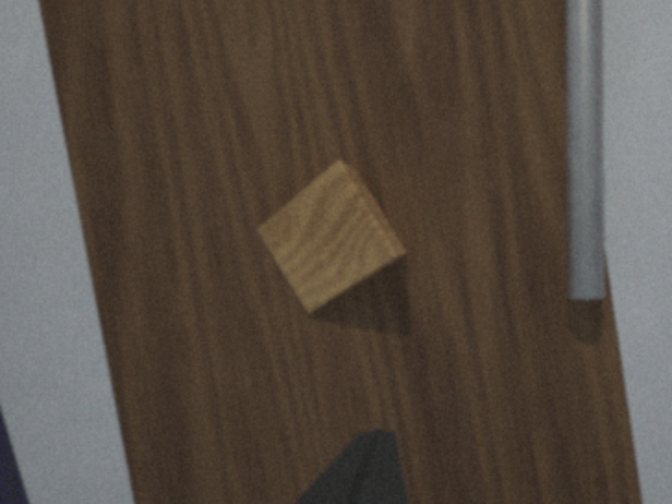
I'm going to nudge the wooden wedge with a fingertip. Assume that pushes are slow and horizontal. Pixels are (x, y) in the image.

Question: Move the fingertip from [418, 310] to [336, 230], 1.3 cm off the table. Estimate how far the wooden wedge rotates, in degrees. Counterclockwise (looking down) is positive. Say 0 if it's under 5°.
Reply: 0
